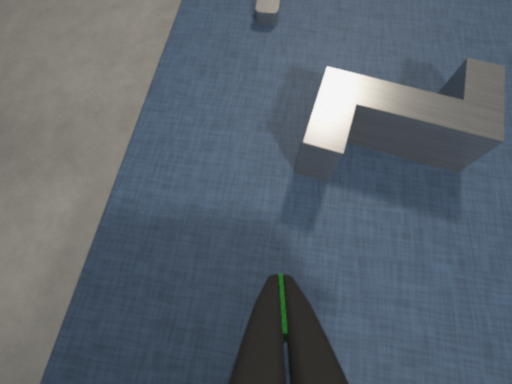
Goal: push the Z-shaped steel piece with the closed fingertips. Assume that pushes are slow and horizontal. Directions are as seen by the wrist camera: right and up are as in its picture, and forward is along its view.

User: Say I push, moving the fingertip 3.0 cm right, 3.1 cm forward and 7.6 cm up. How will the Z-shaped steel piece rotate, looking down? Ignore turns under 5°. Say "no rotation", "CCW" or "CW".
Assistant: CW
